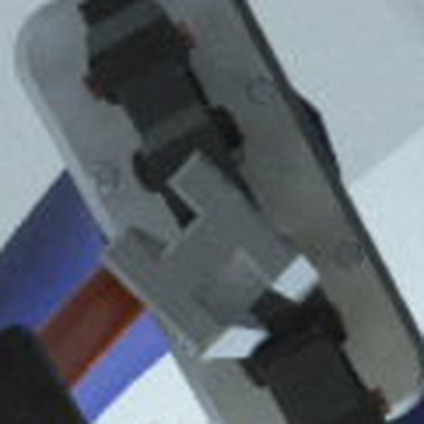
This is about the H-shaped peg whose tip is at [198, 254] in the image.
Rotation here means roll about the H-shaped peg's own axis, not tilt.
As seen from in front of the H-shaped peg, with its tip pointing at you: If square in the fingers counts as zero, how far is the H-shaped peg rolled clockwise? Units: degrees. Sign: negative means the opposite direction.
-16.9
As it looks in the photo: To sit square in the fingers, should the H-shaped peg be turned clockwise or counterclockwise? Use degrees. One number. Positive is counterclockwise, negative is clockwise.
-16.9
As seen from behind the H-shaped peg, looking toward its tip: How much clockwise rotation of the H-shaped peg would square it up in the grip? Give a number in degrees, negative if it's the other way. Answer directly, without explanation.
-16.9
